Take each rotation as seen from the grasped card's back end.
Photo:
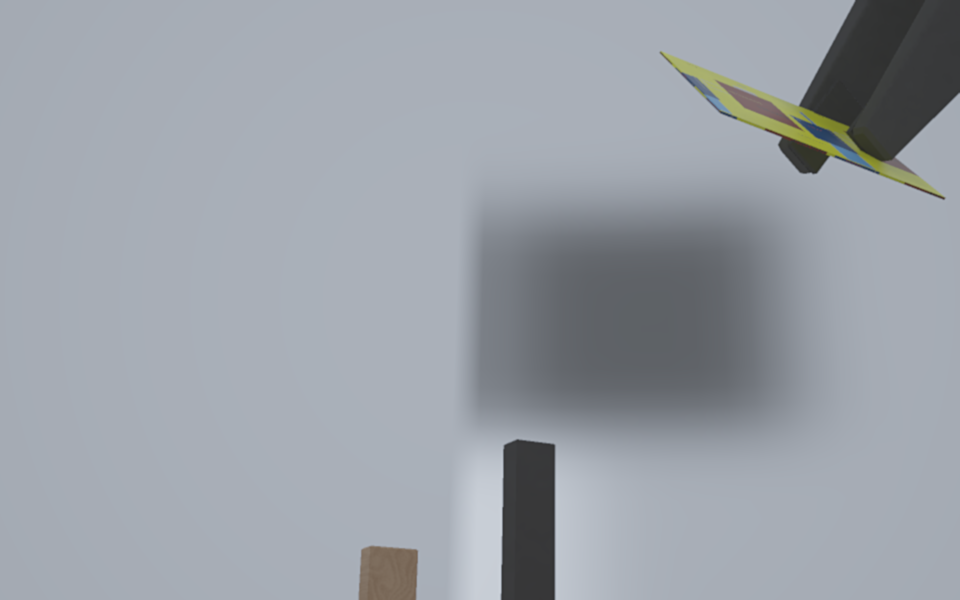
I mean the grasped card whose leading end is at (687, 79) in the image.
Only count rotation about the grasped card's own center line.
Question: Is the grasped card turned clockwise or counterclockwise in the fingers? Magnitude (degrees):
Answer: Counterclockwise, 32 degrees
